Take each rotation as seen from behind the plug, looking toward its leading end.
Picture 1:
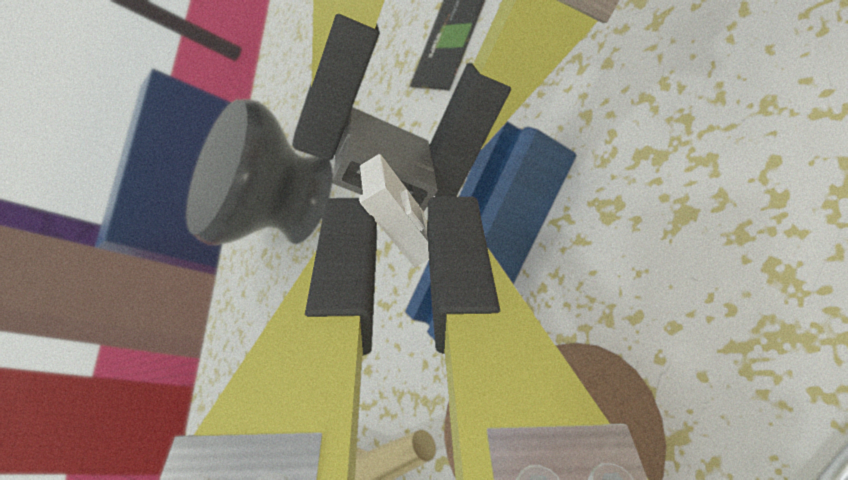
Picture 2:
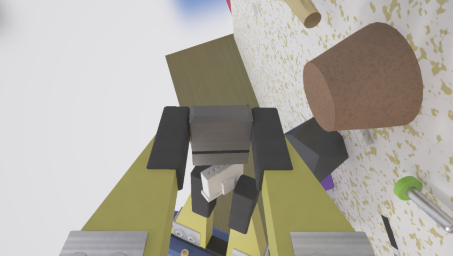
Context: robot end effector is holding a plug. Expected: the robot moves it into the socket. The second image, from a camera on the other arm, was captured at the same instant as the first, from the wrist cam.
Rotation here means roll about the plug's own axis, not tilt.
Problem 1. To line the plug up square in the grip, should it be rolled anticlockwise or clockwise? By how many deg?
31 deg clockwise
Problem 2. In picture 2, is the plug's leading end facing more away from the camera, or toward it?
Toward
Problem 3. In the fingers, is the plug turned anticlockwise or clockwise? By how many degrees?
31 deg anticlockwise
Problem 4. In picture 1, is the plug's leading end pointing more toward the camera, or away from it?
Away
